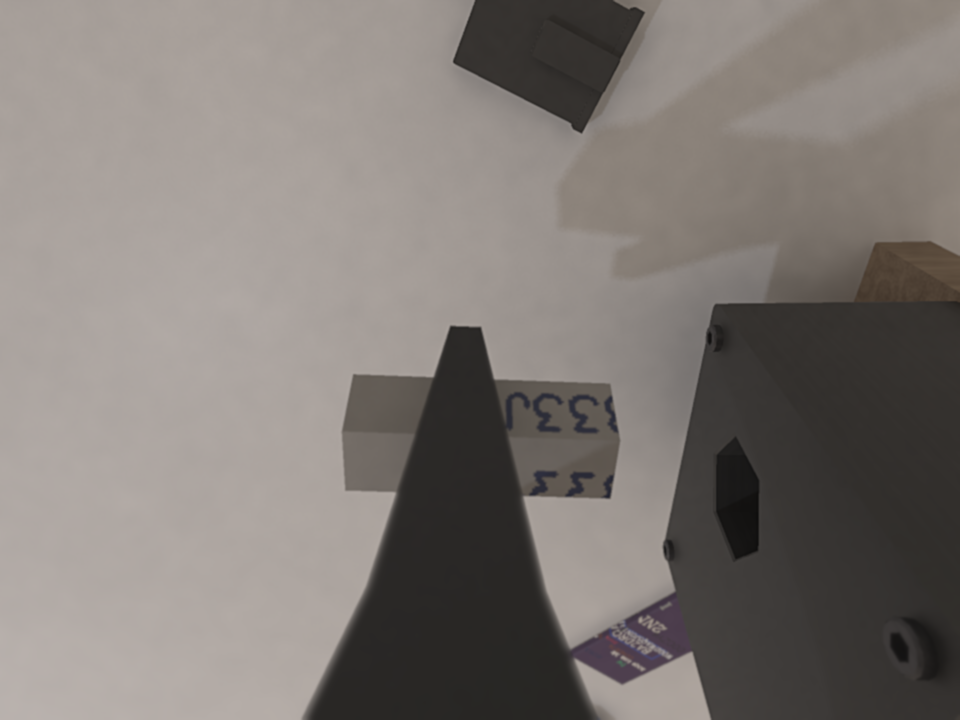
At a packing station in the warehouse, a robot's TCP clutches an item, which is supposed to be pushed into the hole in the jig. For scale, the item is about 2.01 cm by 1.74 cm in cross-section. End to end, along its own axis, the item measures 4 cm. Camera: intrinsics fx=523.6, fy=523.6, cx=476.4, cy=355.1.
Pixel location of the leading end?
(601, 439)
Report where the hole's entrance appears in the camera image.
(733, 497)
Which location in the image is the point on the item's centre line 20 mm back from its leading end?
(478, 435)
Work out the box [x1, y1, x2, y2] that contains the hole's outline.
[713, 437, 758, 558]
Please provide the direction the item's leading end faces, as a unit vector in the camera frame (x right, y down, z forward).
[1.00, 0.04, 0.02]
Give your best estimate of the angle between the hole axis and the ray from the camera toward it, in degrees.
69.6
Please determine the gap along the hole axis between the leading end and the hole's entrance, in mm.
23.5
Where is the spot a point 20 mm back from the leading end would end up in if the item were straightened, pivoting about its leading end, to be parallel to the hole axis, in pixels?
(478, 438)
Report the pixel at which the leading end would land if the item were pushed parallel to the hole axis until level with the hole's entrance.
(752, 441)
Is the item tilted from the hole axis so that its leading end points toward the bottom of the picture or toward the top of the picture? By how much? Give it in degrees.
0.9° down
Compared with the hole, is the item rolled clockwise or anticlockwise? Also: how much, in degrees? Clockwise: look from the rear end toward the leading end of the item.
20.2° clockwise
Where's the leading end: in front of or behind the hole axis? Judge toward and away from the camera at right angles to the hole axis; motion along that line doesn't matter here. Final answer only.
In front
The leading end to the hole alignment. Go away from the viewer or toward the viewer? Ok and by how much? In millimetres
9.7 mm away
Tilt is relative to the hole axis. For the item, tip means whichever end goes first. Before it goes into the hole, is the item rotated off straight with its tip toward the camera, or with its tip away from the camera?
It's rotated with its tip away from the camera.
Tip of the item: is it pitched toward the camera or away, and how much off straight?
Away, 6.8°
